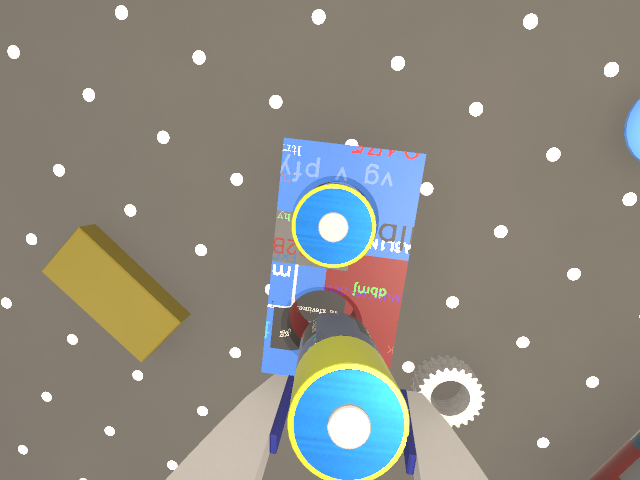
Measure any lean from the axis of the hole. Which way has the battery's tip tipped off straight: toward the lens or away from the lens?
Away from the lens, by 10°.
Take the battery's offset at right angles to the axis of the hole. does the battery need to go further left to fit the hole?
yes
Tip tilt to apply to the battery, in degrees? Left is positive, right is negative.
-3°
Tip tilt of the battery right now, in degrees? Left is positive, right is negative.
+3°
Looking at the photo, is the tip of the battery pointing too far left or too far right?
It's pointing too far left.
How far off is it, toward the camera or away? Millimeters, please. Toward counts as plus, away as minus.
-4 mm
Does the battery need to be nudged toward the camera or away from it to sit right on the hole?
Toward it
